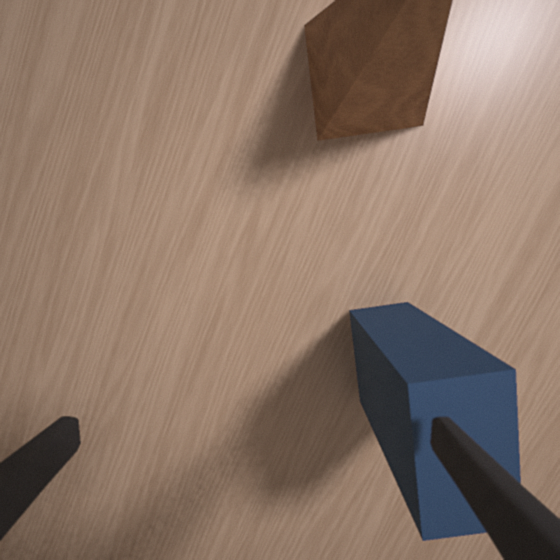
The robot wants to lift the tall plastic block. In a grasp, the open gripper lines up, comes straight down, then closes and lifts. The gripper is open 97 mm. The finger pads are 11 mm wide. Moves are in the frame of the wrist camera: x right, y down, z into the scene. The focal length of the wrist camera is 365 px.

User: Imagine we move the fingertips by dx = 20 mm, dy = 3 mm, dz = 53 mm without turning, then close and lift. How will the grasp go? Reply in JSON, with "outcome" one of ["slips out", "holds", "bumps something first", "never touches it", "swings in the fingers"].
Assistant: {"outcome": "bumps something first"}
